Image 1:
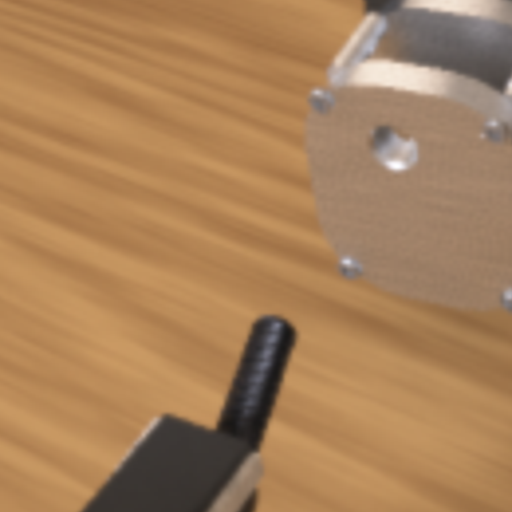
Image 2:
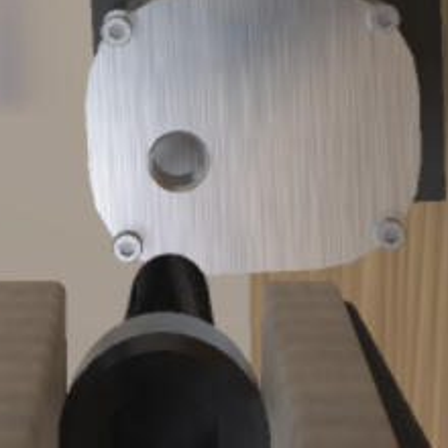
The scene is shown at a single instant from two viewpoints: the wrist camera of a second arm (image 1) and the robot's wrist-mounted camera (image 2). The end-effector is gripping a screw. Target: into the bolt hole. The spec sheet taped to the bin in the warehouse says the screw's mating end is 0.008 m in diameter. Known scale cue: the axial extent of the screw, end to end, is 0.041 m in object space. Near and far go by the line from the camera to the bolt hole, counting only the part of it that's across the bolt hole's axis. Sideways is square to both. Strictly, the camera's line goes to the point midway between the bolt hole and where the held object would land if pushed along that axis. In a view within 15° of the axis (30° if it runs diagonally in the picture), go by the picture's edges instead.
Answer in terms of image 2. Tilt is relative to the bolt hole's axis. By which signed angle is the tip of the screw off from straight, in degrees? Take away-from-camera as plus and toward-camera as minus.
+11°
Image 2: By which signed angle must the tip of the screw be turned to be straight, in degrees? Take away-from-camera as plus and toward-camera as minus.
-11°
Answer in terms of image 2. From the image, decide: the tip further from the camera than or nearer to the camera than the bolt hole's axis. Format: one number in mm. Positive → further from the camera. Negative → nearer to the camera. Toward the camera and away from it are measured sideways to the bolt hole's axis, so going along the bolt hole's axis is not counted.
-1.4
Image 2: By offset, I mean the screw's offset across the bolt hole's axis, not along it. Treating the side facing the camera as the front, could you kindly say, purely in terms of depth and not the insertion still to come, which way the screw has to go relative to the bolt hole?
Toward the back
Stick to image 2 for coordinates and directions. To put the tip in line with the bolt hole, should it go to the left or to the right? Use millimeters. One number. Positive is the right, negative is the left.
+2.4
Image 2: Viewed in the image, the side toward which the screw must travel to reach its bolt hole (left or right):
Right
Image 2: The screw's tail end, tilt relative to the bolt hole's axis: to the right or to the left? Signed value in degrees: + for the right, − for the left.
-1
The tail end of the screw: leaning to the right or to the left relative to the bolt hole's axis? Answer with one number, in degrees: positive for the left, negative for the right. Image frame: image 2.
+1
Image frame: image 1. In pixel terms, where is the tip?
(275, 331)
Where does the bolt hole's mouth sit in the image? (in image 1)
(392, 147)
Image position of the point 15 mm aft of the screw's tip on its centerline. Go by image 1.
(252, 395)
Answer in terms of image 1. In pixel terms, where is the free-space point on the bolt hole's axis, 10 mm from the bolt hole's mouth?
(370, 181)
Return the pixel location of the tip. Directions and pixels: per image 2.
(169, 291)
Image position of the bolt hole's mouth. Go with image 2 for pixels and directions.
(178, 161)
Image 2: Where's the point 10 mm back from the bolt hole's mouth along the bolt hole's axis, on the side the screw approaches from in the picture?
(181, 180)
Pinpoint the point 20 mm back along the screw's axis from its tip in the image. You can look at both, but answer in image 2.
(167, 346)
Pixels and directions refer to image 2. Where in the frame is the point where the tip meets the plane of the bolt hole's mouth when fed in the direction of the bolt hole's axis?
(162, 154)
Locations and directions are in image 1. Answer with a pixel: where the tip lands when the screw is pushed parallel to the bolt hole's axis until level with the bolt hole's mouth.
(397, 138)
